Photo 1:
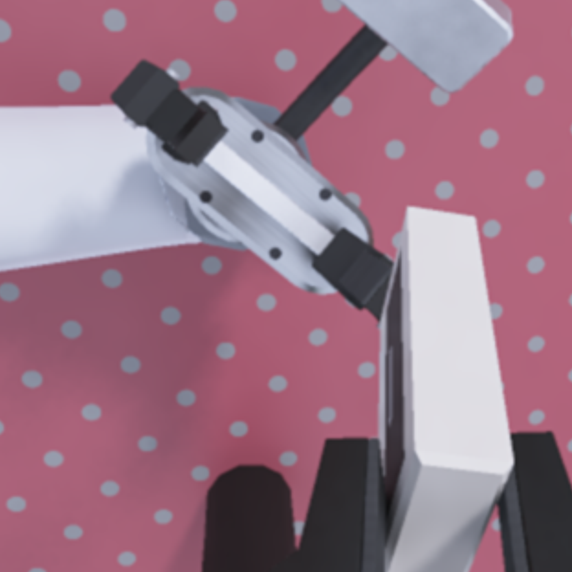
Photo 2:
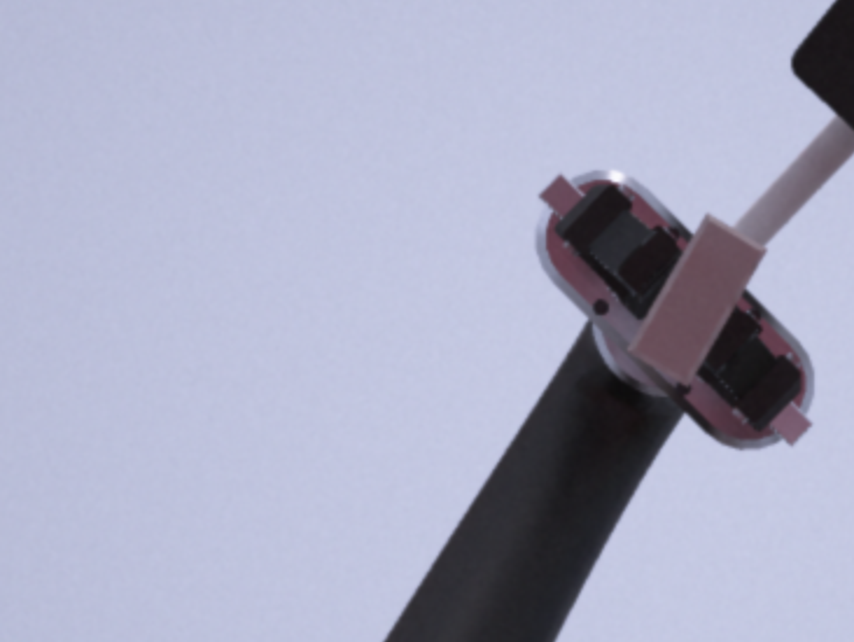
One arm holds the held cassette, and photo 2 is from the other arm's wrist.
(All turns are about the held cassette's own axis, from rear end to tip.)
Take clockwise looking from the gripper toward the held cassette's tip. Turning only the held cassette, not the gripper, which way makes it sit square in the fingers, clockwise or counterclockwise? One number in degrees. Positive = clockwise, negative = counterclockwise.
-14
